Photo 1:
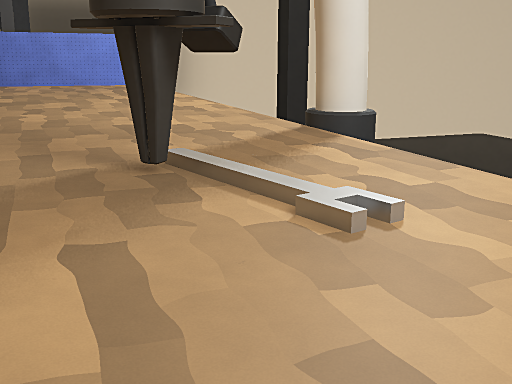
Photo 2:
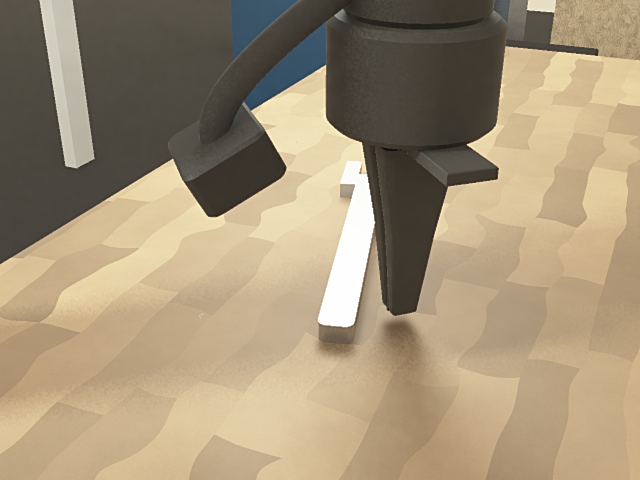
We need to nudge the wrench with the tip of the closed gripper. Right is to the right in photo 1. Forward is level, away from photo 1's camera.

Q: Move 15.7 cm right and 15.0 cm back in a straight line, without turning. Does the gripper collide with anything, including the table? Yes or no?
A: Yes
